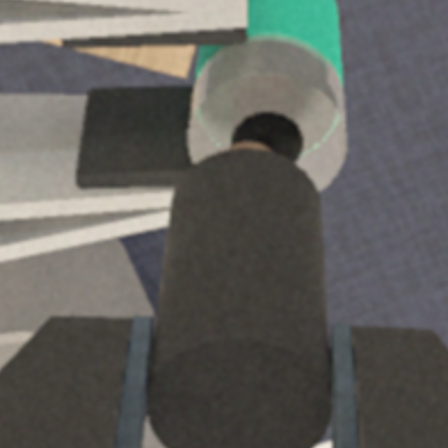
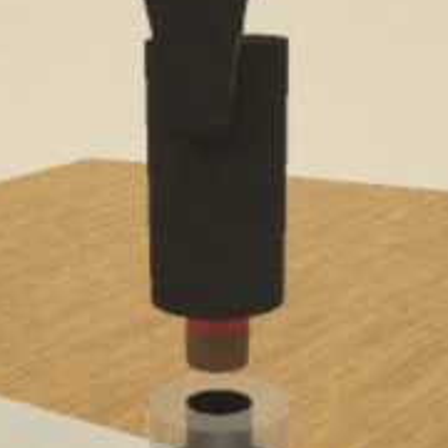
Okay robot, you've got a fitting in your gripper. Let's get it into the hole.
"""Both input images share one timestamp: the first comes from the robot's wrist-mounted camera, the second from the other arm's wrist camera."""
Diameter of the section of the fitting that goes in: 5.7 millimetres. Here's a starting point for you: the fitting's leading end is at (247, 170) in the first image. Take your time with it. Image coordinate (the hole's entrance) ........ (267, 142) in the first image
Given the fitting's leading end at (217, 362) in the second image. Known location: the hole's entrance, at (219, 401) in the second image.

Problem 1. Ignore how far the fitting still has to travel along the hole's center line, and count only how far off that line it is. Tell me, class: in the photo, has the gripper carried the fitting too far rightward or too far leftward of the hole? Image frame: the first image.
It has carried it too far leftward.
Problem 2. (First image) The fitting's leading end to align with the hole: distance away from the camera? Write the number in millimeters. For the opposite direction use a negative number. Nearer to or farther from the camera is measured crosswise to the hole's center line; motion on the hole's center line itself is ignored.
+0.1
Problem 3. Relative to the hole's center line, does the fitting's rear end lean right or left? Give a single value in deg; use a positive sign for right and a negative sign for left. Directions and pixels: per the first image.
0
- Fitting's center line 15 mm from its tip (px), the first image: (243, 282)
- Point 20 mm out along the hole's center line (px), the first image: (263, 288)
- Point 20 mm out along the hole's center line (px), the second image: (218, 189)
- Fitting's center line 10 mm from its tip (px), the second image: (217, 254)
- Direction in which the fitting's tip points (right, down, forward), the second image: [0.02, 0.94, 0.35]
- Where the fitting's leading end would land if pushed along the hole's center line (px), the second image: (217, 408)
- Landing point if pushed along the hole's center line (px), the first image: (249, 141)
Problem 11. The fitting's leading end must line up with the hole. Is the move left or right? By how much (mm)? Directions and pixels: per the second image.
0.1 mm right
